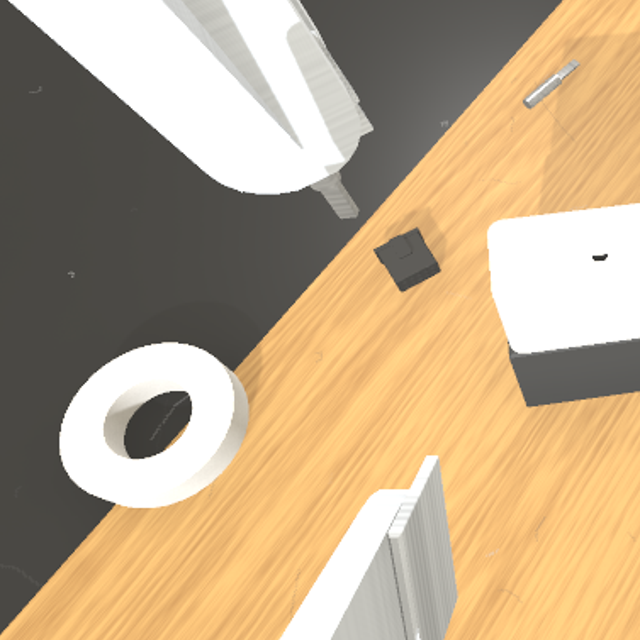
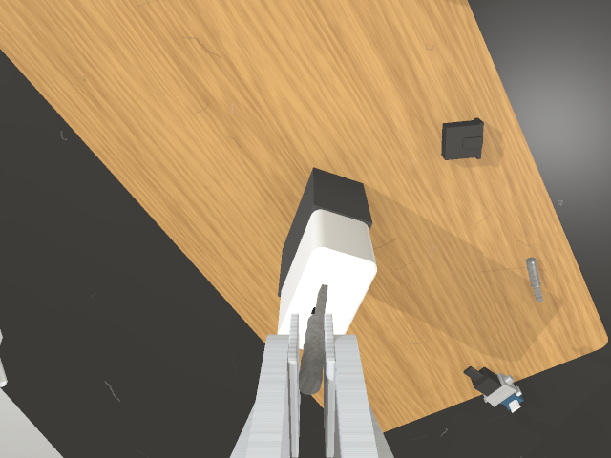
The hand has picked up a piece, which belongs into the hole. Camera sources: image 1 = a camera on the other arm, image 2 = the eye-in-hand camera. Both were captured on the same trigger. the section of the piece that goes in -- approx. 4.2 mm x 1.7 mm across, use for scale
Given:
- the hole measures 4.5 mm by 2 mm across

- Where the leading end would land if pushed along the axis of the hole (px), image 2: [319, 198]
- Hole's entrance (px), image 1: [600, 257]
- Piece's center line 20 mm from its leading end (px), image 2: [315, 339]

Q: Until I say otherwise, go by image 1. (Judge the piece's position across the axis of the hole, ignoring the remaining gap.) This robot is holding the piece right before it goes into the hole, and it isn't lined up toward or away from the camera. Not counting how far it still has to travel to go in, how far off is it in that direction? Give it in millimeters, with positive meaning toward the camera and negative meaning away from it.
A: +7.2 mm
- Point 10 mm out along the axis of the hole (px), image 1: [598, 239]
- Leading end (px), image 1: [348, 214]

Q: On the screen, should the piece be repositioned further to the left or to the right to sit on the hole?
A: It should be repositioned further to the right.

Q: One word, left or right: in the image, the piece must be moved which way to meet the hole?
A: right
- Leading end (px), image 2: [322, 289]
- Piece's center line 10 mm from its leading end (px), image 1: [331, 189]

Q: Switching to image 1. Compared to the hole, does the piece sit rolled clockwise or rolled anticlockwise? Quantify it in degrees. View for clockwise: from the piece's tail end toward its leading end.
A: Hard to tell from this view: probably between 9.0 degrees clockwise and 19.0 degrees anticlockwise. A closer look or another angle would help.
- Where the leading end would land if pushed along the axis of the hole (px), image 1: [418, 332]
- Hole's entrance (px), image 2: [314, 311]
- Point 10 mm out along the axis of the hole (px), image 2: [314, 326]

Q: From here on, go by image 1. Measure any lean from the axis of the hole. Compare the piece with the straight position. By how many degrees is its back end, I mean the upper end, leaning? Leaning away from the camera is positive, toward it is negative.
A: -6.2°

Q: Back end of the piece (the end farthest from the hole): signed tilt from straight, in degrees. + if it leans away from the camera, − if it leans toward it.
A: -6.2°
